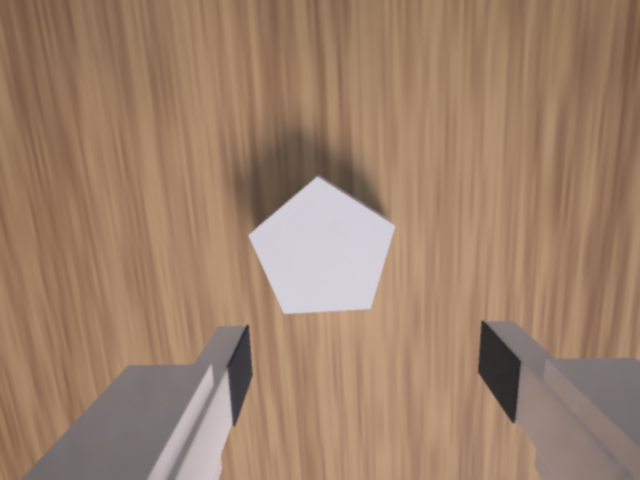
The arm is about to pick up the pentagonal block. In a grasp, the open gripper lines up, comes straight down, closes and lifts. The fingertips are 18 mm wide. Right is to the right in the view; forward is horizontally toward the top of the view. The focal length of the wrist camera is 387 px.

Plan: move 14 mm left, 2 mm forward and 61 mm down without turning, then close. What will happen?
It's held firmly, and lifts cleanly.

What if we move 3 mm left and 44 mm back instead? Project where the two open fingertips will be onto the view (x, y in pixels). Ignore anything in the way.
(248, 464) and (459, 463)

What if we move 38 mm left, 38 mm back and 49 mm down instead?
(195, 371) and (351, 369)

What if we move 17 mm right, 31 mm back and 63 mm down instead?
(311, 344) and (459, 342)

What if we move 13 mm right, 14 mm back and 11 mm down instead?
(294, 369) and (500, 366)

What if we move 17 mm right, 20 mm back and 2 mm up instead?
(304, 408) and (529, 405)

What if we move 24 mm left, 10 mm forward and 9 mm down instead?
(187, 311) and (402, 307)

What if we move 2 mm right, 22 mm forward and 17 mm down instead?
(264, 269) and (473, 265)
